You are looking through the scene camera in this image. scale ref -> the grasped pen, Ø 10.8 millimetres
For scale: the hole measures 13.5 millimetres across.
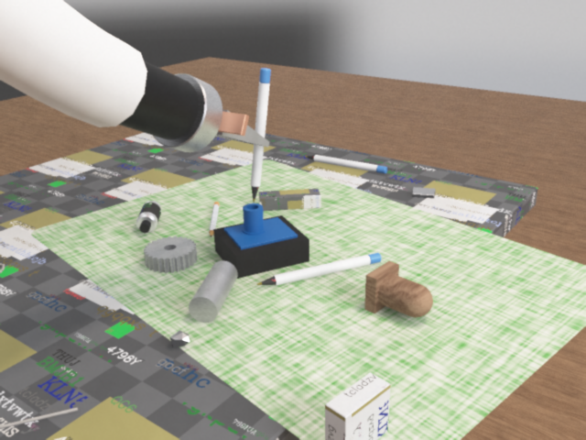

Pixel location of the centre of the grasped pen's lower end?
(253, 202)
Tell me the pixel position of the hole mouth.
(252, 207)
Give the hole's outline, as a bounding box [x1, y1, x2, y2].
[246, 204, 258, 209]
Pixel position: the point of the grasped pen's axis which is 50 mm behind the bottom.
(257, 158)
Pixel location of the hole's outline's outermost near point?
(252, 209)
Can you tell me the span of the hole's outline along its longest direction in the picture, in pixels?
12 px
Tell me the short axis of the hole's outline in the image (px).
5 px
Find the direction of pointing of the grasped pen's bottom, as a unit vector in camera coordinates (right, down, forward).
[-0.11, 0.94, 0.33]
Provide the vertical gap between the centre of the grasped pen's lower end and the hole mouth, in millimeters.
6.5 mm
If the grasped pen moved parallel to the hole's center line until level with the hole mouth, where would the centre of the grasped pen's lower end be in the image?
(253, 208)
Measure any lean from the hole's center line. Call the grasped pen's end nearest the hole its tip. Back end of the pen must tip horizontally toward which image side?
Left
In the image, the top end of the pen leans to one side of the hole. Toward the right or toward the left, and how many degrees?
Toward the right, 8°
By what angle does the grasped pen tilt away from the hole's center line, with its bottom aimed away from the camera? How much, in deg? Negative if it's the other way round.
-4
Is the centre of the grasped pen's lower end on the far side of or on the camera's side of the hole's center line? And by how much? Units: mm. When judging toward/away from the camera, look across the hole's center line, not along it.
Unclear from this view: somewhere between 8.0 mm to the camera's side and 4.0 mm to the far side. A closer look or another angle would help.
